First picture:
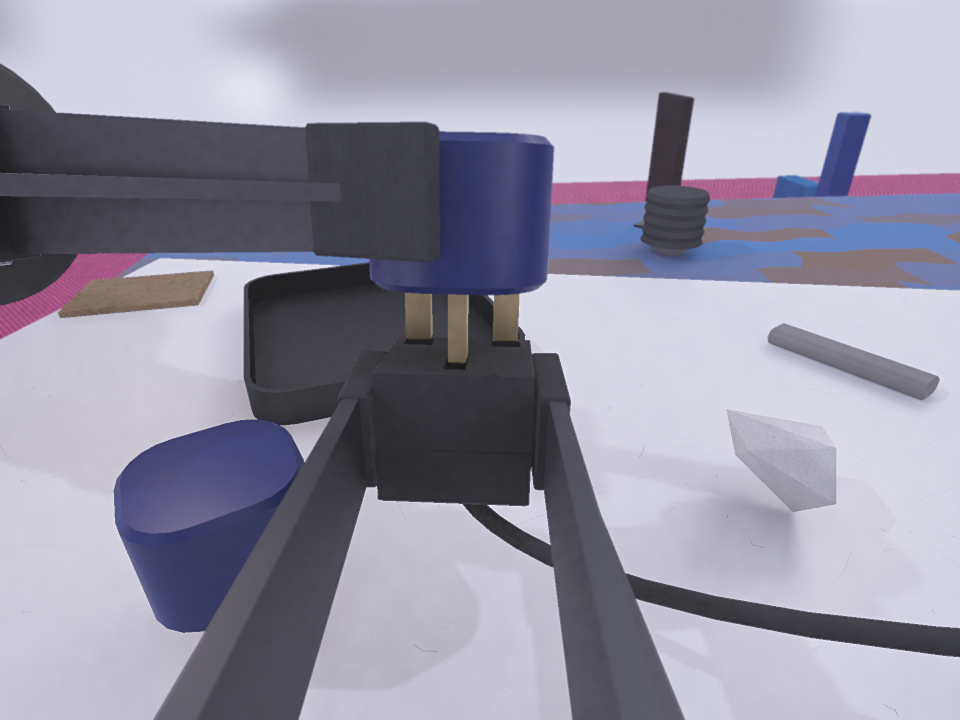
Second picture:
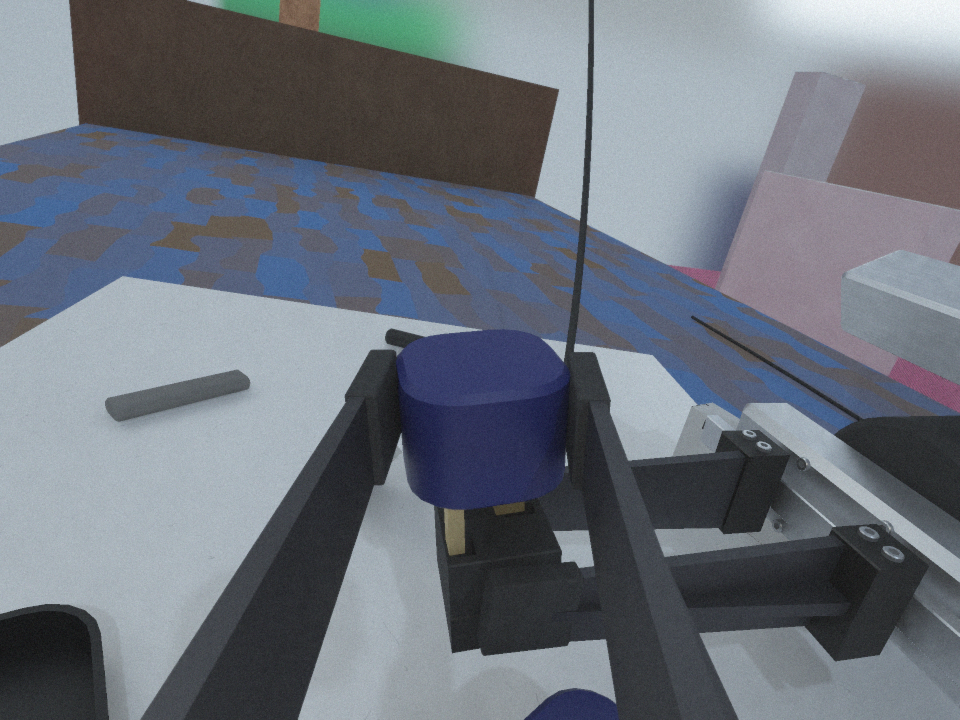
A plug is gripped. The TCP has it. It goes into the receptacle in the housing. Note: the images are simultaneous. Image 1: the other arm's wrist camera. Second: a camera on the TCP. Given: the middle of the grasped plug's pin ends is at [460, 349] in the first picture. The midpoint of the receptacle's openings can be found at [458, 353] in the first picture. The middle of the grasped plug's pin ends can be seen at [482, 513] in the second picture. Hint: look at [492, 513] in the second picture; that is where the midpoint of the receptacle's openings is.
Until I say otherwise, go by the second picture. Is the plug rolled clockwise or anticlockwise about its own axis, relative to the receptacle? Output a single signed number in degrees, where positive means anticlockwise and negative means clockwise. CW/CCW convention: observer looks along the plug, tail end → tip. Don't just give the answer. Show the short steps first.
Across its tip, its midline runs from [440, 520] to [522, 507]
Matched to the receptacle, that would run from [440, 519] to [522, 508]
So it's rolled about 2° anticlockwise
Answer: 2
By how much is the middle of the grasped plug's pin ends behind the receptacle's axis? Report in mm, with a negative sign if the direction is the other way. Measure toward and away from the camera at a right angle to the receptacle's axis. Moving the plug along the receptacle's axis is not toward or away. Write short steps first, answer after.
The second picture: tip at [482, 513], receptacle at [492, 513]
The first picture: tip at [460, 349], receptacle at [458, 353]
Let g be the gap along the axis, d the offset away from the second picture's camera, and s the offset to the right in the second picture
s ≈ -2.7 mm
In the second picture it looks -0.2 mm out along the axis: 0.77 g + 0.64 d + 0.01 s = -0.2
In the first picture it looks 0.3 mm across the axis (right is positive): 0.96 d - 0.28 s = 0.3
Solving: g = 0.2 mm, d = -0.5 mm
Answer: -0.5
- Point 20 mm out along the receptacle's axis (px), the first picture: [459, 268]
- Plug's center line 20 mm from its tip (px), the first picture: [460, 266]
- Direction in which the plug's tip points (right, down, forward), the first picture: [-0.02, 0.95, 0.30]
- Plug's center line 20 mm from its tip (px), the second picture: [481, 453]
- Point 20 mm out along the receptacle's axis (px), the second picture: [491, 452]
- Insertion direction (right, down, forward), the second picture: [0.01, 0.91, 0.42]
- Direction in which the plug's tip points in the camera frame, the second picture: [0.01, 0.91, 0.42]
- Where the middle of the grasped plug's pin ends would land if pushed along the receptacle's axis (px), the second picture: [482, 514]
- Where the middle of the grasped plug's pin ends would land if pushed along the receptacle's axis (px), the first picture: [460, 350]
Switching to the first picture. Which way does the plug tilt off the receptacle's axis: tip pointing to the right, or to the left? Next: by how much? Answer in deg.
0°
